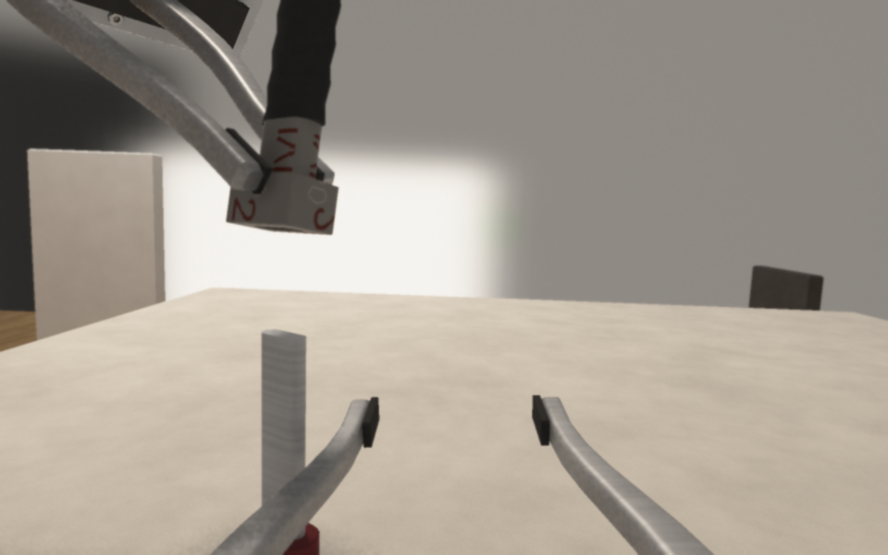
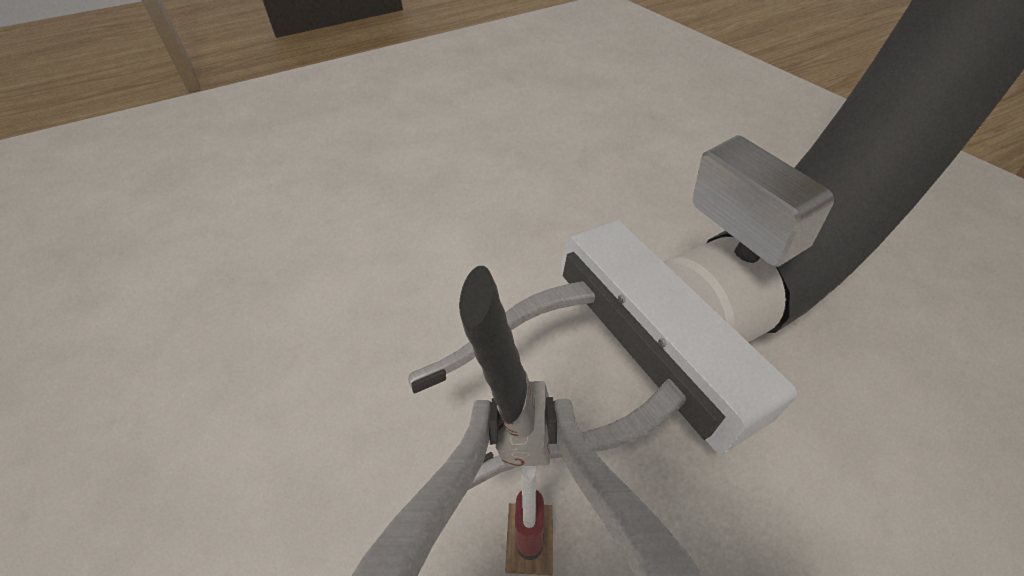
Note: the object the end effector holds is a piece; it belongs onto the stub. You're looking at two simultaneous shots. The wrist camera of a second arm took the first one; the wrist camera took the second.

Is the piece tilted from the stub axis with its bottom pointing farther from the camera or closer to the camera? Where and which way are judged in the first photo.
closer
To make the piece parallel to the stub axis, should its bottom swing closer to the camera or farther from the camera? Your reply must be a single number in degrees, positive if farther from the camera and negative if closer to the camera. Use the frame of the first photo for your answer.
7
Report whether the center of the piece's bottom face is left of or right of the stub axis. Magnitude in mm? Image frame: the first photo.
left, 1.2 mm
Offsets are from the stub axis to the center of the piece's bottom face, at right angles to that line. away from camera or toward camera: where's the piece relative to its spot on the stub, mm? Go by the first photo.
away from camera, 1.6 mm
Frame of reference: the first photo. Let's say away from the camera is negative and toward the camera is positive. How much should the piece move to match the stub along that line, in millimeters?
+1.6 mm
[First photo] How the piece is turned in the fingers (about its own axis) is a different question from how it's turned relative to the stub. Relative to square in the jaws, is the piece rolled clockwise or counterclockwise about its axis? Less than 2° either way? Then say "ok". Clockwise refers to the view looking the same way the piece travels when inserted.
clockwise
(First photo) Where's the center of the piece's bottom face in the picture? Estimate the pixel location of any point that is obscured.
[278, 229]
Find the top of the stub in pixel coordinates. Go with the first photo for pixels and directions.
[283, 334]
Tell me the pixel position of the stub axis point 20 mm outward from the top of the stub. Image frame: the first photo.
[283, 257]
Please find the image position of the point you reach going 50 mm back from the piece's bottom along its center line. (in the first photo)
[304, 38]
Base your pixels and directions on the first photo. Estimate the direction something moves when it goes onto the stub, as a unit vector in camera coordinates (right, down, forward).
[-0.04, 0.99, 0.12]
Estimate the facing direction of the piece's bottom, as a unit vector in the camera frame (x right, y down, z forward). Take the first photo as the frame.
[-0.12, 0.99, -0.03]
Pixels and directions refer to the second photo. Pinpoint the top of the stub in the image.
[528, 460]
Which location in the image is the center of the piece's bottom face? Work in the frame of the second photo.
[528, 431]
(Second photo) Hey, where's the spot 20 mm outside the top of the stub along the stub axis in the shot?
[528, 436]
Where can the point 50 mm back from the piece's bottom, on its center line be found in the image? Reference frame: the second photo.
[496, 347]
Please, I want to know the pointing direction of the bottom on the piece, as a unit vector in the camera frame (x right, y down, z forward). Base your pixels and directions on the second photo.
[0.20, 0.67, 0.72]
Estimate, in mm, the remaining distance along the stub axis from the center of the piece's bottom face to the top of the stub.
27.2 mm
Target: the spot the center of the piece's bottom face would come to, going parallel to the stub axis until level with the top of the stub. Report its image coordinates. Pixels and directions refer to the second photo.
[528, 465]
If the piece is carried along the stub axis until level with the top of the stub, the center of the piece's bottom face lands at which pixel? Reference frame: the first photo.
[278, 333]
